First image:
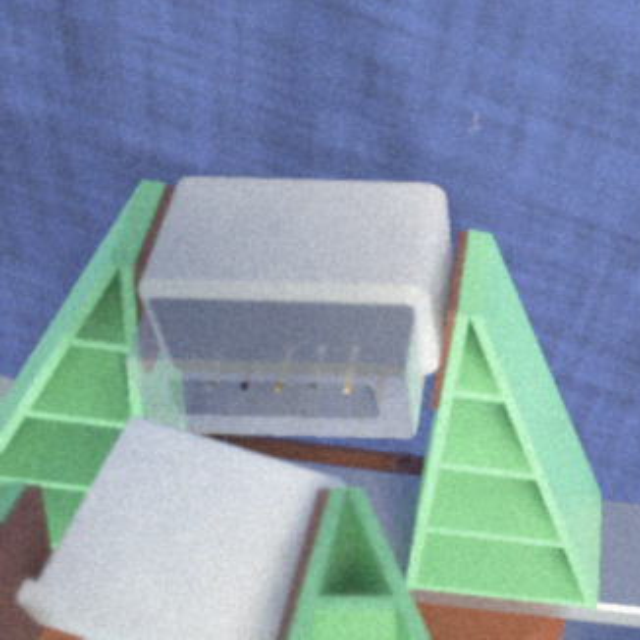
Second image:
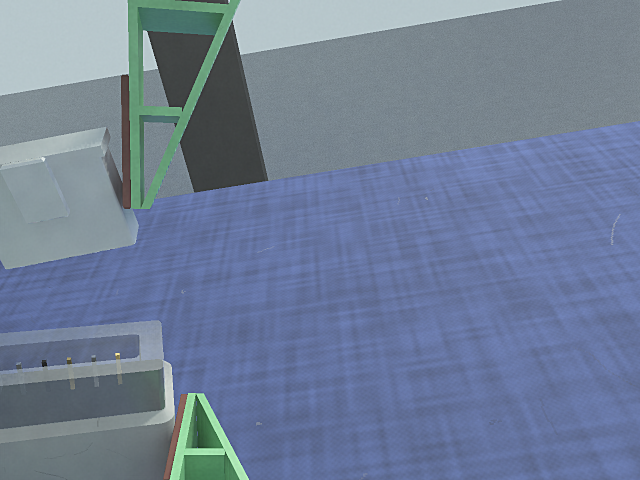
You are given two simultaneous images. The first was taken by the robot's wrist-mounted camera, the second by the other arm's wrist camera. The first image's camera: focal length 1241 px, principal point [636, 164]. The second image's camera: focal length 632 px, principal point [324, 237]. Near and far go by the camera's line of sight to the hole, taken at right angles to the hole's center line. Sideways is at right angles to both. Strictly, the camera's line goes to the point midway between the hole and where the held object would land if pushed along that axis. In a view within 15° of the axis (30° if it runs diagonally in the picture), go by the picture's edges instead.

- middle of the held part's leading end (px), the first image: [241, 458]
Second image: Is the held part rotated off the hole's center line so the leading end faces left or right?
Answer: right
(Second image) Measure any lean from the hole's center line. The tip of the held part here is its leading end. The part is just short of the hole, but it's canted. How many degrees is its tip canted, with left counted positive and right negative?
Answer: -15°
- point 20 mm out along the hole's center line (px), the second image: [54, 253]
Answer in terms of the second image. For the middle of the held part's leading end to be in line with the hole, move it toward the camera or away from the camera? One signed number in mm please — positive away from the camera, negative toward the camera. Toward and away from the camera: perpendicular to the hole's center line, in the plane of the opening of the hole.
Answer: -11.0
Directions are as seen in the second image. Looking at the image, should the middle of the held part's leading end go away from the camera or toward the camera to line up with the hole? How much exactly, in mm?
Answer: toward, 11.0 mm
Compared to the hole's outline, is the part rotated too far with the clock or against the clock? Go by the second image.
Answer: with
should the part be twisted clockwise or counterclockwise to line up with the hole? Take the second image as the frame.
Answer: counterclockwise
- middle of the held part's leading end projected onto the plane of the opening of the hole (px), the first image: [272, 343]
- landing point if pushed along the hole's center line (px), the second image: [82, 316]
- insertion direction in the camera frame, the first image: [0.01, -0.71, 0.71]
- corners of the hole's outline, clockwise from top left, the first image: [166, 379], [373, 384], [380, 419], [180, 414]
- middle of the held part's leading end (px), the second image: [74, 247]
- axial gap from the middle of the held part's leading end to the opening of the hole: 15.2 mm
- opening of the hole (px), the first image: [275, 399]
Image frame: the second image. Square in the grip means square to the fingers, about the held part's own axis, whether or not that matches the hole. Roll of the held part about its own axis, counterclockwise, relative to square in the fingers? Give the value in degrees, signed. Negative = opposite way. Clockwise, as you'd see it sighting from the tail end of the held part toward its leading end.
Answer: -4
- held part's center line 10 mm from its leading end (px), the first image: [198, 546]
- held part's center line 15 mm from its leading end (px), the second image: [41, 178]
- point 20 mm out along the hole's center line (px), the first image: [236, 551]
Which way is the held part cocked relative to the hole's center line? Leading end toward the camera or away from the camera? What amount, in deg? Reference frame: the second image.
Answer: away, 5°
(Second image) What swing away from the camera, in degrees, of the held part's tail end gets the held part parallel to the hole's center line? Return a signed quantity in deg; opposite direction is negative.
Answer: 5
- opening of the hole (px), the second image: [68, 351]
